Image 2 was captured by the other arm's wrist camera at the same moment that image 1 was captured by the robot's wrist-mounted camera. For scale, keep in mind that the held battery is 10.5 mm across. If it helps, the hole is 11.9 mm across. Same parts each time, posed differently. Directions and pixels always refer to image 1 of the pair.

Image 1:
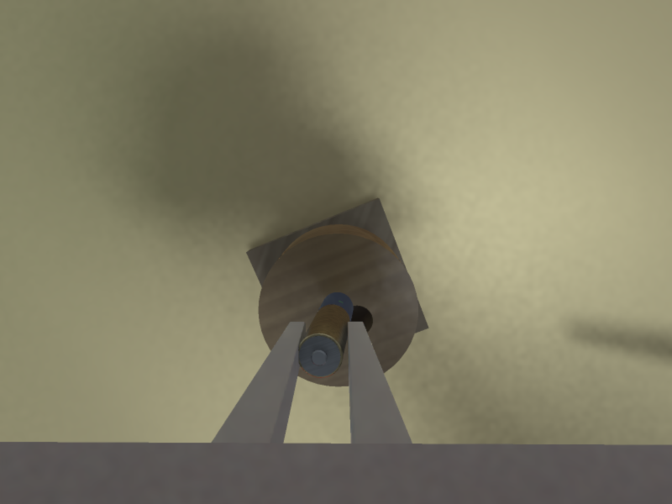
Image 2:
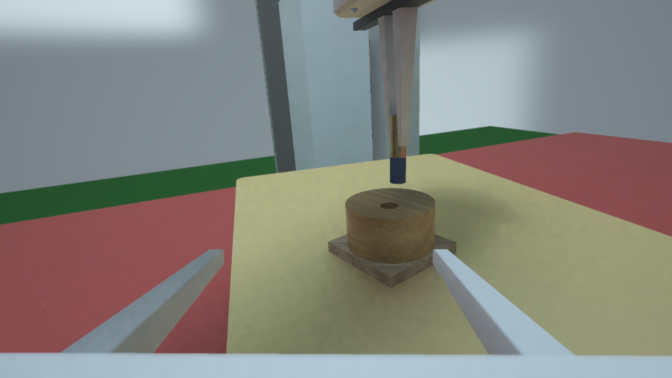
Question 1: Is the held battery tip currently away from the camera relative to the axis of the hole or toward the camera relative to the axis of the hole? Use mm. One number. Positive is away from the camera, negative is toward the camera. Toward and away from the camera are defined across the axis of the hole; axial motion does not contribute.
-9.5
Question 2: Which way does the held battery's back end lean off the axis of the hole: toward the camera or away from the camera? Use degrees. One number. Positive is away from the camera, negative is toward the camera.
-3.9
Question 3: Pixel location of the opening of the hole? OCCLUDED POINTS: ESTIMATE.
[356, 320]
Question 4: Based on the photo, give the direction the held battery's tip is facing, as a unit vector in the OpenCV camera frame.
[0.10, -0.11, 0.99]

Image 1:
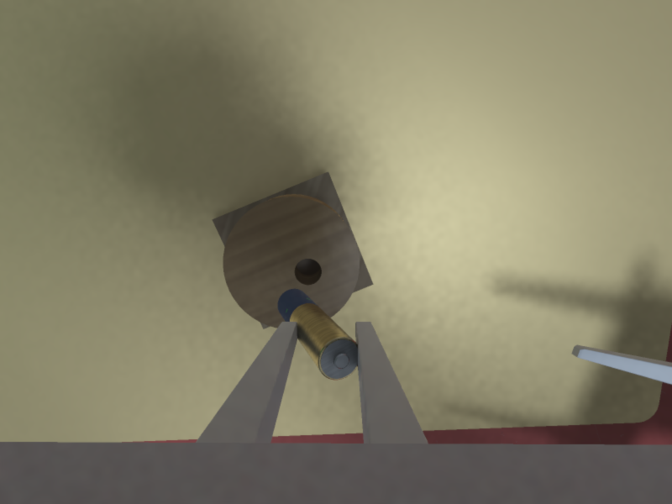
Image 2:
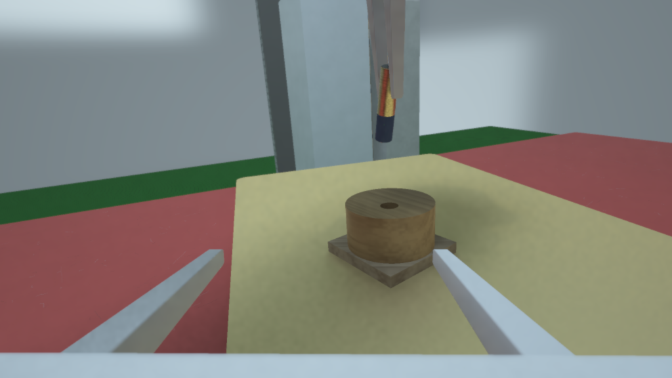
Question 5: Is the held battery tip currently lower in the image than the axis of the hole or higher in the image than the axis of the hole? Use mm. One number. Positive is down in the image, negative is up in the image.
0.9
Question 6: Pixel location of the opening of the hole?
[308, 271]
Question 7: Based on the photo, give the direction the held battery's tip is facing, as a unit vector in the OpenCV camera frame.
[-0.35, -0.17, 0.92]
